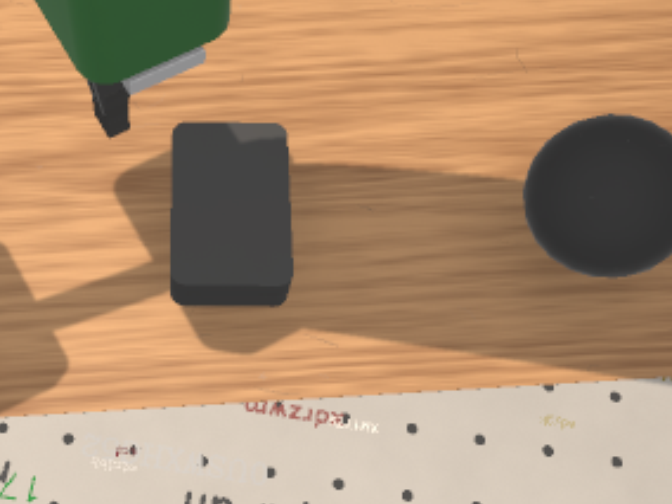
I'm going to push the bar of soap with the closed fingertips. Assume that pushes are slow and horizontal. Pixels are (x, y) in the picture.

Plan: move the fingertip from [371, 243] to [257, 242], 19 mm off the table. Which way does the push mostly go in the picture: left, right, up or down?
left

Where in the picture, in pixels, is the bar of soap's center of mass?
[229, 213]

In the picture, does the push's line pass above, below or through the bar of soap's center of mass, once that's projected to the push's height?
Below it

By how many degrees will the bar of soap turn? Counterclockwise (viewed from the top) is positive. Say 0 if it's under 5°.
-18
